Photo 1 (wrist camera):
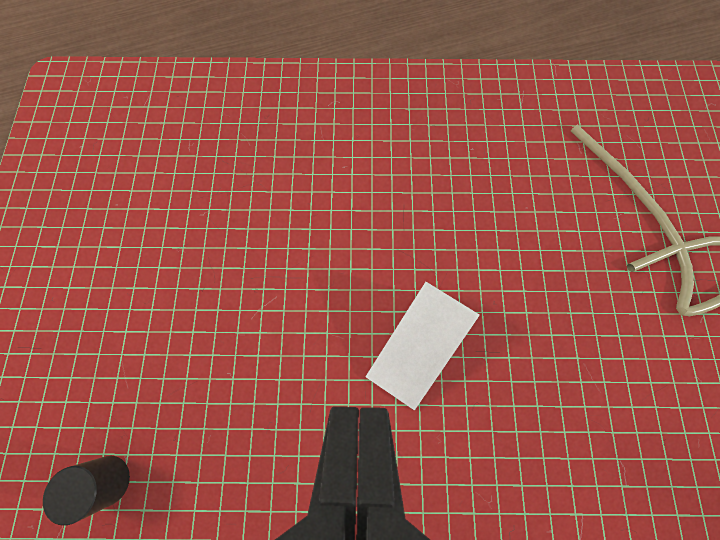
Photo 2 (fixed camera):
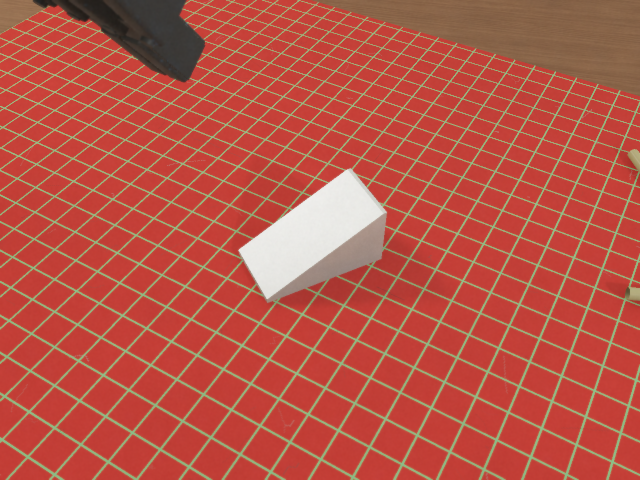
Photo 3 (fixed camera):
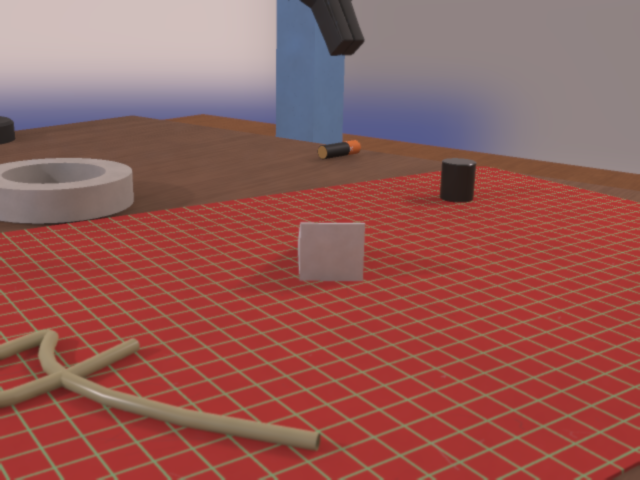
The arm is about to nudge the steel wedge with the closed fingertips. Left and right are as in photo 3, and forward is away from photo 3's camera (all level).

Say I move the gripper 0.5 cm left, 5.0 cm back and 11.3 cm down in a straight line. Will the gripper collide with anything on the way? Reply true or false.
true
